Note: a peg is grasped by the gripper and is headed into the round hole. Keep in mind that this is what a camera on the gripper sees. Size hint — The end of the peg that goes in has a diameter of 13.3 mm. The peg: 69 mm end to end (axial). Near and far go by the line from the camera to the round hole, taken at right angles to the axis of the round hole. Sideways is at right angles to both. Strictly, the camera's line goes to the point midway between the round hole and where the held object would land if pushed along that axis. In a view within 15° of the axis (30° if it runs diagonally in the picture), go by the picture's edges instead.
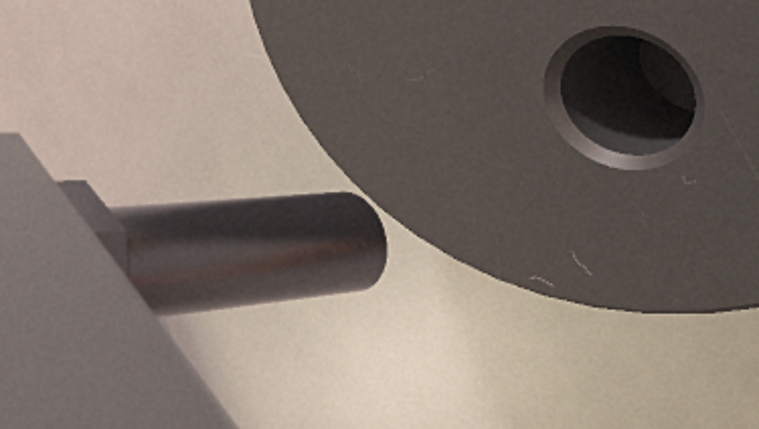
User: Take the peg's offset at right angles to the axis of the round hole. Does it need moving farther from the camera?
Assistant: No.
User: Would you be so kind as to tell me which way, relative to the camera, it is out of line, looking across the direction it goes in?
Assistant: Away from the camera
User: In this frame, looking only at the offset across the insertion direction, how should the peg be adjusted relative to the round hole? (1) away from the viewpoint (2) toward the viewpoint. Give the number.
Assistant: 2
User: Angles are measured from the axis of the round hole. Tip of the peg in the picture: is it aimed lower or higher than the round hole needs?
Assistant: lower
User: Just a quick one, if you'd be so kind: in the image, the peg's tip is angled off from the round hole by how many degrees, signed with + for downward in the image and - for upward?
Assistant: +14.2°
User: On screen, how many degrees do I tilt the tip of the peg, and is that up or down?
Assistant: 14.2°, up
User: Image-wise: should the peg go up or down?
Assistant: Up
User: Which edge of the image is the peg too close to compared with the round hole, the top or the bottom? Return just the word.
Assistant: bottom
